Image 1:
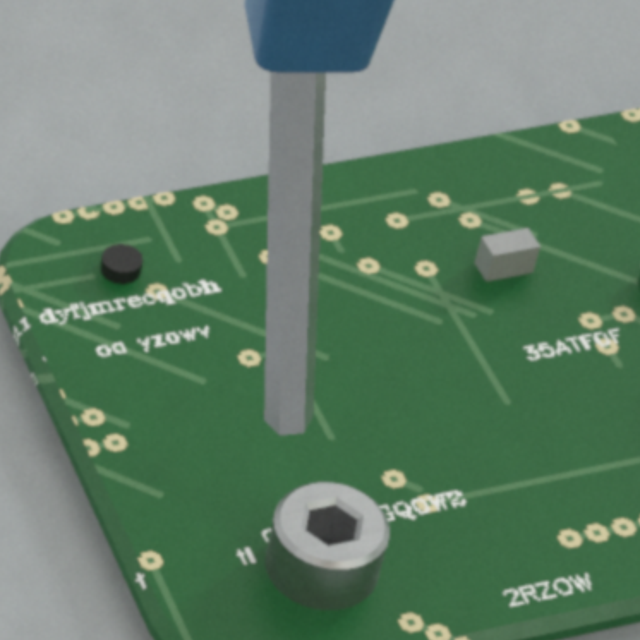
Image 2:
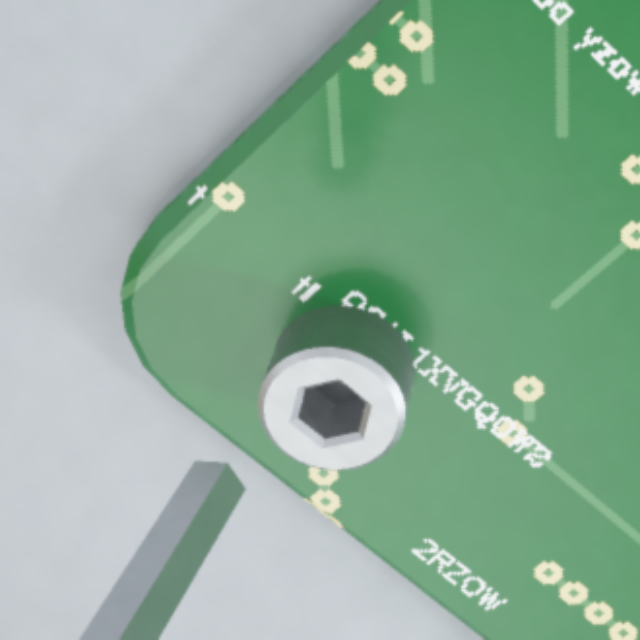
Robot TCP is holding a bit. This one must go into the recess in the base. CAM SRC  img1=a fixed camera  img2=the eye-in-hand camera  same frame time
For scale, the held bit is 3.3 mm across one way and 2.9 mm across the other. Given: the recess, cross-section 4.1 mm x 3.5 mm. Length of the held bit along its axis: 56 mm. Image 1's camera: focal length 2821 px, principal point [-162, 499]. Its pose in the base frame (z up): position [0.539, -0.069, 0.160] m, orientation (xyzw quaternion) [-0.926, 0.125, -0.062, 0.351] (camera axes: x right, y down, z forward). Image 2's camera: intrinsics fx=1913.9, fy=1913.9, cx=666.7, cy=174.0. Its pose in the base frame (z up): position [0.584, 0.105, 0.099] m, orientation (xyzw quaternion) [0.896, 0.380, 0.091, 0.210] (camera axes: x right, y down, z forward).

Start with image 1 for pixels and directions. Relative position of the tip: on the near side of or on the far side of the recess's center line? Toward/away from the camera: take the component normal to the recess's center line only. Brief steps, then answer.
Image 1: tip at [288, 420], recess at [332, 521]
Image 2: tip at [214, 485], recess at [330, 414]
Let g be the gap along the axis, d the offset away from image 1's camera, and s the offset to the right in image 1
s ≈ -4.5 mm
In image 1 it looks 6.1 mm out along the axis: 0.68 g + 0.74 d + 0.01 s = 6.1
In image 2 it looks 4.8 mm out along the axis: 0.57 g - 0.41 d + 0.71 s = 4.8
Solving: g = 12.0 mm, d = -2.8 mm
Answer: near side
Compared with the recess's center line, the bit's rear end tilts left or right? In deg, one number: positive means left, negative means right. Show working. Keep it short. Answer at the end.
Tip at [288, 420]
30 mm back along its center line: [297, 94]
If it were straight, that would be at [360, 79]
The difference has a component of 57.9 px left
At about 16.72 px/mm, that's 57.9 / 16.72 = 3.5 mm
Its rear end leans asin(3.5 / 30) = 7° that way, so its tip points right
Answer: 7
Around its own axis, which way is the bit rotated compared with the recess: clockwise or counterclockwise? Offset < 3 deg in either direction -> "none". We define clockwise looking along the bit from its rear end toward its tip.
clockwise
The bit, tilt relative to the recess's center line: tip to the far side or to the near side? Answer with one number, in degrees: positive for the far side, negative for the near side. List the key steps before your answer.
If it were straight, the bit would be seen about 44° from end-on
It's seen about 41° from end-on
Its rear end leans 44 - 41 = 3° to the near side, so its tip points to the far side
Answer: 3
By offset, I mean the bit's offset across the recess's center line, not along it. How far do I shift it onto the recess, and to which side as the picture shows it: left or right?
4.5 mm to the right
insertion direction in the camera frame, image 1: [-0.03, 0.67, 0.75]
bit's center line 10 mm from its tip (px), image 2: [145, 597]
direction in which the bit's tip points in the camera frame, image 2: [0.09, -0.36, 0.93]
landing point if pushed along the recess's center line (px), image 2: [259, 356]
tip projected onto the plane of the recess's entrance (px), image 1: [264, 535]
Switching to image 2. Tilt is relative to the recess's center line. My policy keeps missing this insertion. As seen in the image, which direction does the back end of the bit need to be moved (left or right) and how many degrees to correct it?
Right, 7 degrees
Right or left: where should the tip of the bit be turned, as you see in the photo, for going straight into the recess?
left
